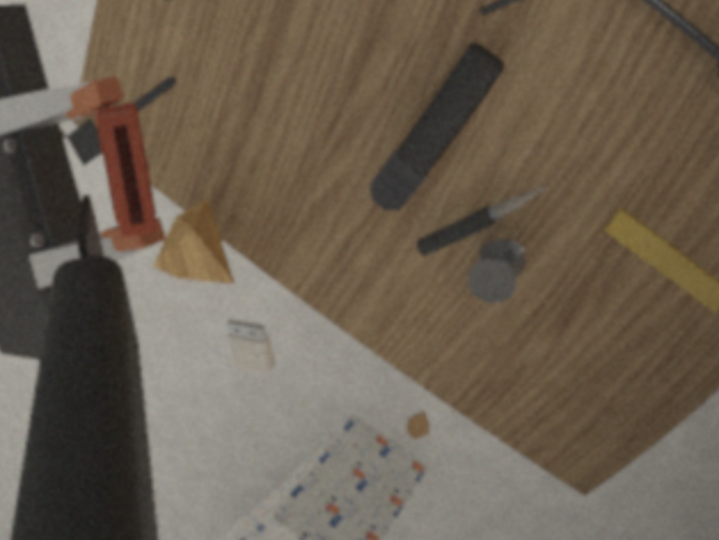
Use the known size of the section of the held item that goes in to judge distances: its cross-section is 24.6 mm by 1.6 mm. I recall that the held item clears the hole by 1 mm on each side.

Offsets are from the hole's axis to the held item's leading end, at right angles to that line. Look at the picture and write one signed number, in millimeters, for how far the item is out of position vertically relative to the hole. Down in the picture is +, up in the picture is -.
+10.5 mm
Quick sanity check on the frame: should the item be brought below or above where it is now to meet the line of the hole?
Above
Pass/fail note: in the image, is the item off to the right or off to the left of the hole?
Off to the left
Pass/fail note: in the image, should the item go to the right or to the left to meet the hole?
To the right
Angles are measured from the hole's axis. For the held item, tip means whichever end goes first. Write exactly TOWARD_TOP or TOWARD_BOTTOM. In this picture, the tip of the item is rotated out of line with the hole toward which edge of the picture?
TOWARD_TOP
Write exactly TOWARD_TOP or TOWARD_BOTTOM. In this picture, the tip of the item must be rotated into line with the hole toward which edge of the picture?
TOWARD_BOTTOM
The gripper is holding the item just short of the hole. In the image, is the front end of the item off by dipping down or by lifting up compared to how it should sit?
up
